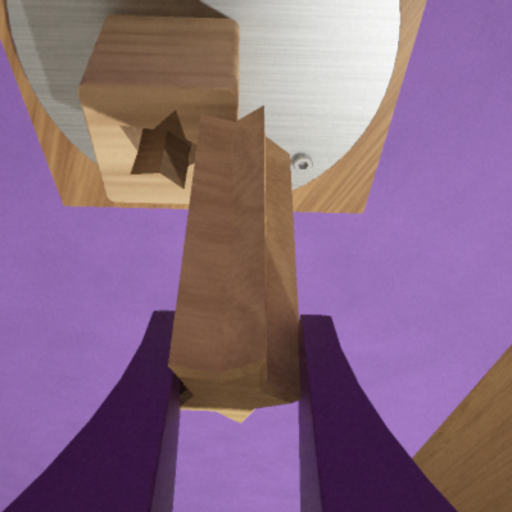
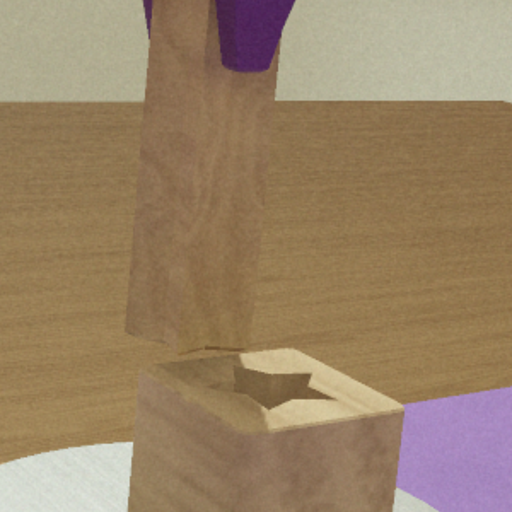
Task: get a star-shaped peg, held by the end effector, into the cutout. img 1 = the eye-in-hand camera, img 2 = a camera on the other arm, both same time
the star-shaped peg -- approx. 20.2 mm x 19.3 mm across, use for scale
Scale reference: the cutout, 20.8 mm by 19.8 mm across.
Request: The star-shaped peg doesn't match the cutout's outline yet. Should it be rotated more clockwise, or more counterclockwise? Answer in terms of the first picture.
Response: It should be rotated more counterclockwise.
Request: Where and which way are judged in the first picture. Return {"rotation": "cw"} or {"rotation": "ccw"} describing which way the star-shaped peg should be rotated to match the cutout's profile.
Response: {"rotation": "ccw"}
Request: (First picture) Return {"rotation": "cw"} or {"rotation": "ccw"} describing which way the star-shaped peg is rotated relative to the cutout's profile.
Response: {"rotation": "cw"}
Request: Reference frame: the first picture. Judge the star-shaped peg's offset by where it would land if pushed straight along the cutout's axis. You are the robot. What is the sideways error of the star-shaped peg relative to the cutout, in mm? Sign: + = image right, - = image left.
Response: +16 mm
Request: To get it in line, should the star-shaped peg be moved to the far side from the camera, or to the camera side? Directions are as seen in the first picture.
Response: To the far side from the camera, 7 mm.
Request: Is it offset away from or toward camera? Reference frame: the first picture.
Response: Toward
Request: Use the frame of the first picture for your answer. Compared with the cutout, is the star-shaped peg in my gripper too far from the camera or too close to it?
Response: It's too close to the camera.
